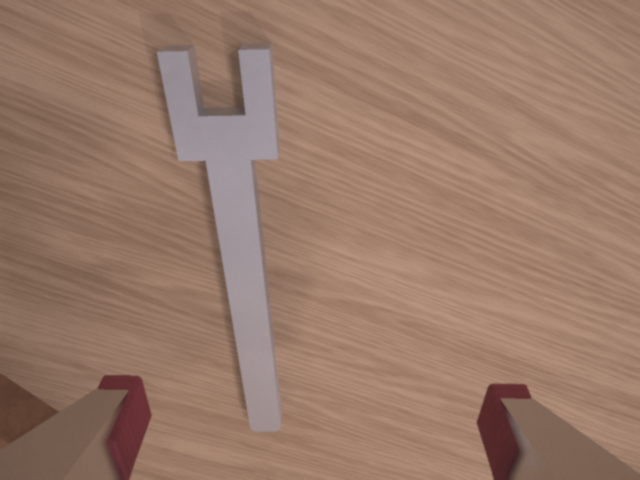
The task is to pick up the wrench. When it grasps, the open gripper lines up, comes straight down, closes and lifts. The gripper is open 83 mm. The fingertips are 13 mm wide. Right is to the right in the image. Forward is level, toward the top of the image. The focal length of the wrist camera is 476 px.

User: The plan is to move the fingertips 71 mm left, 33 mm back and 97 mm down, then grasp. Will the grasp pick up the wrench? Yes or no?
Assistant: No
